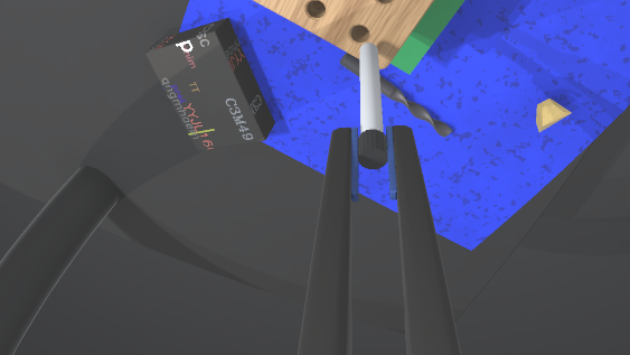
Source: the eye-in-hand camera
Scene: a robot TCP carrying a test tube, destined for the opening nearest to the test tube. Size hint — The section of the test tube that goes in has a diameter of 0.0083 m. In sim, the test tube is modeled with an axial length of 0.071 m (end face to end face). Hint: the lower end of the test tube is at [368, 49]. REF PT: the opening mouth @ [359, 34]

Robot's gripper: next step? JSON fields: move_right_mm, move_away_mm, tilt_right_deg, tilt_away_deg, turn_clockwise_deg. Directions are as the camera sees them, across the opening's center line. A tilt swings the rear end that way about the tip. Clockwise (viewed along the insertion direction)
{"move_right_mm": -6.4, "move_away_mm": -1.0, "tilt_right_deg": -11, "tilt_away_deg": -2, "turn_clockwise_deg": 0}
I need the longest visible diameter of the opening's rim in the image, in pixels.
19 px
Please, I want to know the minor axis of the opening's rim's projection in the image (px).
17 px
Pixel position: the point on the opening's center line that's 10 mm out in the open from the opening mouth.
[355, 43]
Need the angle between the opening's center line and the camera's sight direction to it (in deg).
26°
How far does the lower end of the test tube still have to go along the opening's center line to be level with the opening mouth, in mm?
9.0 mm
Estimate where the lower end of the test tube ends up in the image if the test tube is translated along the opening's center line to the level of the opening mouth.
[371, 41]
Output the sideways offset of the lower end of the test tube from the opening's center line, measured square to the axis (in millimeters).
6.5 mm
